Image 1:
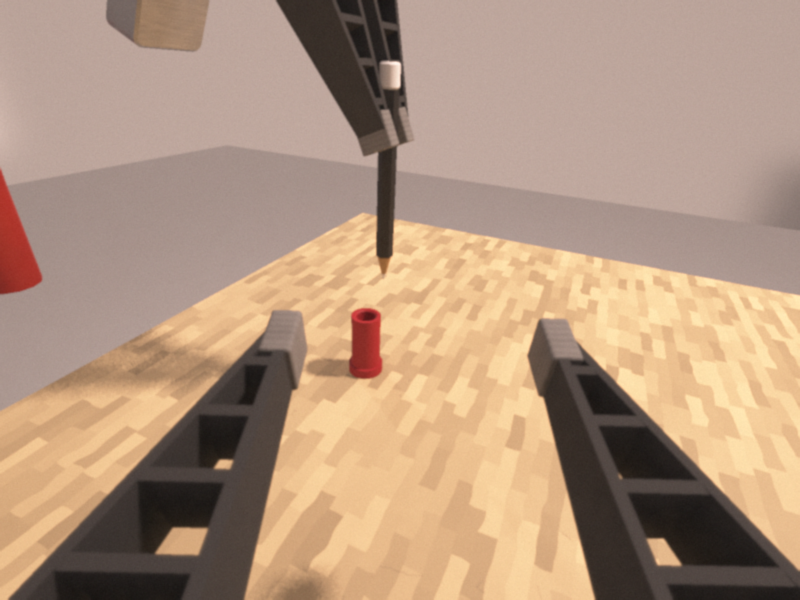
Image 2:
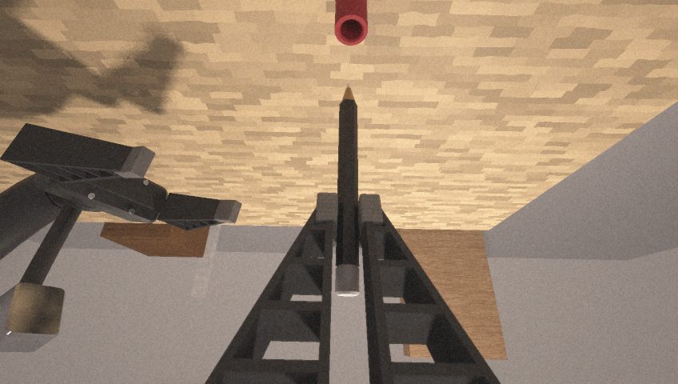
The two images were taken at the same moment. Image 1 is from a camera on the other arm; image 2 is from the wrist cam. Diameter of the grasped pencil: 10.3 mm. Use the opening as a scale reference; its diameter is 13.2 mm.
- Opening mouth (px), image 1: [366, 315]
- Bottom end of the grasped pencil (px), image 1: [383, 279]
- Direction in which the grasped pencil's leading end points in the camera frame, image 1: [-0.05, 0.87, 0.49]
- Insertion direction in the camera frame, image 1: [-0.05, 0.87, 0.49]
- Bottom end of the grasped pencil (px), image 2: [348, 84]
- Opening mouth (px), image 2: [351, 30]
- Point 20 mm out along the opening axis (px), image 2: [351, 54]
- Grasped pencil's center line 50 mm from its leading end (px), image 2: [348, 155]
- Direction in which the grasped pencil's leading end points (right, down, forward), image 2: [0.02, -0.90, 0.44]
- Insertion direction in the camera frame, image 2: [0.02, -0.90, 0.44]
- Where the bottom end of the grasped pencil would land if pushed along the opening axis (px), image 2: [348, 49]
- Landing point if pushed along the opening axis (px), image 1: [382, 320]
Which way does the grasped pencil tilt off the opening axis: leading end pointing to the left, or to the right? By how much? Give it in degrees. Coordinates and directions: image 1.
0°
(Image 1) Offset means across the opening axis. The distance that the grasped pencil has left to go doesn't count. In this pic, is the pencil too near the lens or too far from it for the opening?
Too near
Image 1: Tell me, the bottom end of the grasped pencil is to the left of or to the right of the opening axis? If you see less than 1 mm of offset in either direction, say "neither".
Right
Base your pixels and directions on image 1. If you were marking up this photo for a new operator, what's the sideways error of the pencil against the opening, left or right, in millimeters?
Right, 10.8 mm
